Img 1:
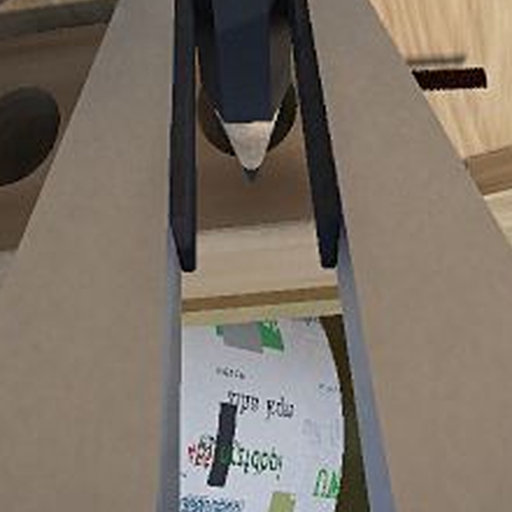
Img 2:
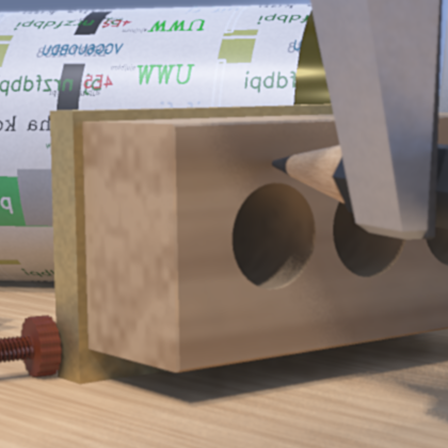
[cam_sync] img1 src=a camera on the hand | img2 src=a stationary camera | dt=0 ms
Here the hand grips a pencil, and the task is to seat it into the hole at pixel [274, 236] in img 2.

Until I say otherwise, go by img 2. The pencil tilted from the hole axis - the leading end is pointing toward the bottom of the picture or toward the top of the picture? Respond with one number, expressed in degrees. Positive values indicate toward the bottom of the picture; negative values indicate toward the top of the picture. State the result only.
-2

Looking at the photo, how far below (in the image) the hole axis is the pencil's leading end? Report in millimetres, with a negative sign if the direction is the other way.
-10.5

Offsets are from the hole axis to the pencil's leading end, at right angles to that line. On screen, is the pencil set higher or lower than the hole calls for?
higher

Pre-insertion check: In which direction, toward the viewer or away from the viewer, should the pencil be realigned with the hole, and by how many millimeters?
Away from the viewer, 1.4 mm

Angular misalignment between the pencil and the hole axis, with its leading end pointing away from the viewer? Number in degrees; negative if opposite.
8

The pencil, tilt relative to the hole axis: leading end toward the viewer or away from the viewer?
away
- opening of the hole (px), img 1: (246, 103)
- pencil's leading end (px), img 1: (252, 177)
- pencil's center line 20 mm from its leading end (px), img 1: (247, 100)
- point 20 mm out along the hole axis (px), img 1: (220, 29)
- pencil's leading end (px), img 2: (274, 163)
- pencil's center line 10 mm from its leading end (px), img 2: (311, 168)
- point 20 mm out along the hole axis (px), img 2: (367, 247)
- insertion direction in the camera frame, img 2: [-0.60, -0.09, 0.79]
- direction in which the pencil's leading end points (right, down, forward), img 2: [-0.49, -0.12, 0.86]
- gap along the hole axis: 0.2 mm
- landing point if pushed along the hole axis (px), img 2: (273, 163)
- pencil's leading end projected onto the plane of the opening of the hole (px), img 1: (252, 178)
